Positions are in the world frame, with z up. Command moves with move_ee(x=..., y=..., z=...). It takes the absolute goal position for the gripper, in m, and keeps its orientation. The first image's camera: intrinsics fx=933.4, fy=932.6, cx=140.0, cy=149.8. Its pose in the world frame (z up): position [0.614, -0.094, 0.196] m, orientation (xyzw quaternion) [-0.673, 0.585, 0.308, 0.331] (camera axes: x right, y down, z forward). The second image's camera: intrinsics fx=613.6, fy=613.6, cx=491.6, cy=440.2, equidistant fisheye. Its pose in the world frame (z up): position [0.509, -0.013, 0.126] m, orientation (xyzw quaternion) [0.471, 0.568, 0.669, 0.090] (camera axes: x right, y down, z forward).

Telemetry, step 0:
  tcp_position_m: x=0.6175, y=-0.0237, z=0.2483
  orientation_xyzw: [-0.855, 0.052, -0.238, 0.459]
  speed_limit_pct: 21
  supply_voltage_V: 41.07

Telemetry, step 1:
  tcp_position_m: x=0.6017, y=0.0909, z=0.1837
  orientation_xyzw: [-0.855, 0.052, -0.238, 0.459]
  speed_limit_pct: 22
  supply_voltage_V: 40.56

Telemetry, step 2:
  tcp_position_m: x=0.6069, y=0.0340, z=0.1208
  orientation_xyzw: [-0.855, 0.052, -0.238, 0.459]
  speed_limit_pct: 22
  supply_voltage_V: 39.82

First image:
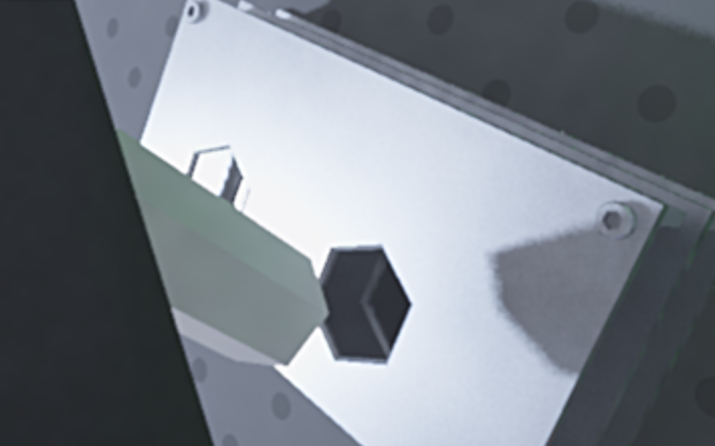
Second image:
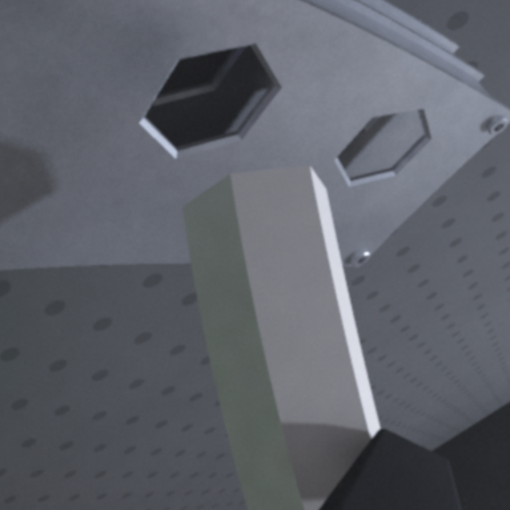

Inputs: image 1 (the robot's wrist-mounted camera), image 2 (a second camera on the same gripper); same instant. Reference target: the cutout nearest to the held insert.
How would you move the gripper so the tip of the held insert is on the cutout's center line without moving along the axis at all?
move_ee(x=0.6074, y=0.0356, z=0.1208)
